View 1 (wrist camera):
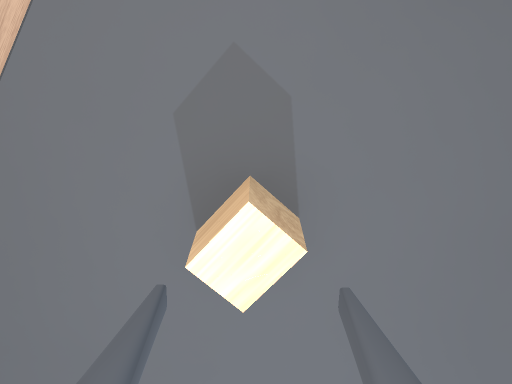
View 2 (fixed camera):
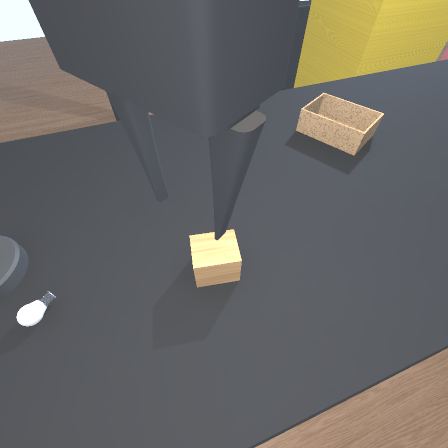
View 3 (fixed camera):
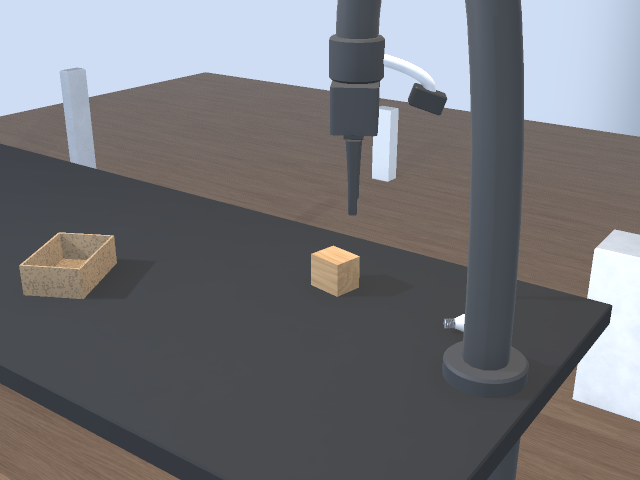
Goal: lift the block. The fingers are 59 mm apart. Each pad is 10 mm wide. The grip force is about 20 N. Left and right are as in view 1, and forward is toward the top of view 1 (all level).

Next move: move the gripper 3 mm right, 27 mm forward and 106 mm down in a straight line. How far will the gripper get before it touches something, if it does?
All the way
